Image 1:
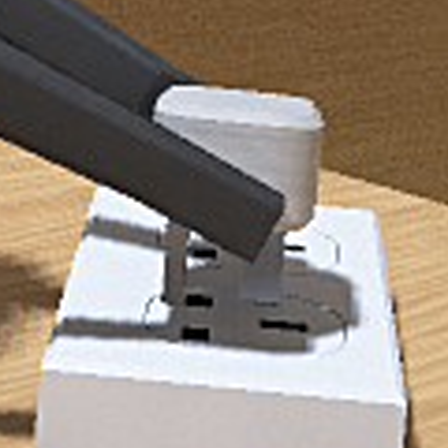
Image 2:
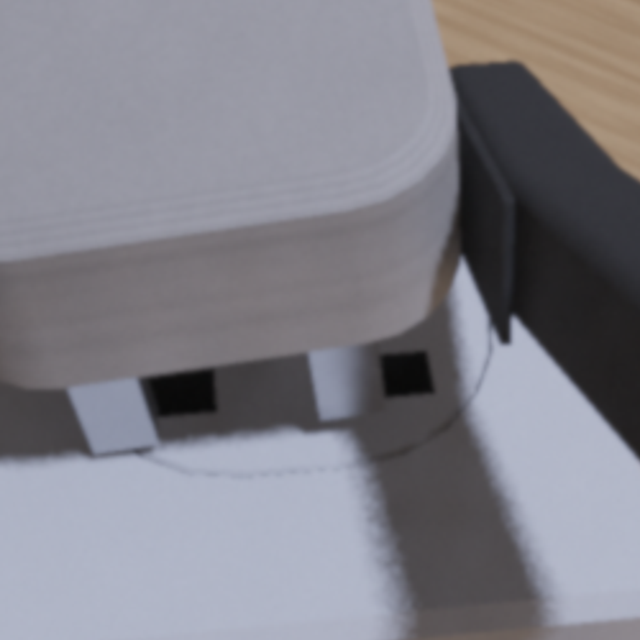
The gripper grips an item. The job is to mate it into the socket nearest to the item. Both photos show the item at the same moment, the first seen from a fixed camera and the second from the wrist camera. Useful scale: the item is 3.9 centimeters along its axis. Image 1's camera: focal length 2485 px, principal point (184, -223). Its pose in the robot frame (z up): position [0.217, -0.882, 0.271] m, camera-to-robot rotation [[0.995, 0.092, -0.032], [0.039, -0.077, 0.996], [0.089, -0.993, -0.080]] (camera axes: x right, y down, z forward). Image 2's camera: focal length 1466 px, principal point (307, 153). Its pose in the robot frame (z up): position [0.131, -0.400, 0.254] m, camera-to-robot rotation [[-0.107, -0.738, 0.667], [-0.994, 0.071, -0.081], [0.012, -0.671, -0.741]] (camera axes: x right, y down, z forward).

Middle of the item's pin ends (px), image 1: (221, 298)
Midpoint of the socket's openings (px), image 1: (245, 321)
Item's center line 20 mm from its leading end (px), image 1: (231, 196)
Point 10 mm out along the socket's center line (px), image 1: (250, 271)
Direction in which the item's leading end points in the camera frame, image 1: [-0.10, 0.99, -0.03]
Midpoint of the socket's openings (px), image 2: (278, 308)
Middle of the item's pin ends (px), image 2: (232, 337)
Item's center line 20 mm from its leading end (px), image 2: (201, 212)
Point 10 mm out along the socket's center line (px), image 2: (277, 249)
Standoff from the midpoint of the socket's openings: 2.6 mm
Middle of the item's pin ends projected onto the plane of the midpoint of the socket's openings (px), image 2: (232, 352)
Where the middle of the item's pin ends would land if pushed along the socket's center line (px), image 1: (219, 311)

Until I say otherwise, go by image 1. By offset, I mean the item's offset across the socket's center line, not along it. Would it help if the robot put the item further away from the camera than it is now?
No

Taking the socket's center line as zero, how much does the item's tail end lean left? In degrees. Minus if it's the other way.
0

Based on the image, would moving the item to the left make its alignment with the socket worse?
Yes

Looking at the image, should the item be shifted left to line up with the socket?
No

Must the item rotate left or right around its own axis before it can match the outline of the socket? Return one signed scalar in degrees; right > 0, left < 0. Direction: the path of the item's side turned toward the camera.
0

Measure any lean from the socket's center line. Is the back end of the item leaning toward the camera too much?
No

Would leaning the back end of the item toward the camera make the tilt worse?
No

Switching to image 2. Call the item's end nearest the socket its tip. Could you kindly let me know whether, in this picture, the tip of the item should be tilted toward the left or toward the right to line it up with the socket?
The tip should be tilted toward the left.

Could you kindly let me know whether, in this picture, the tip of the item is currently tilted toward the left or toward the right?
The tip is tilted toward the right.
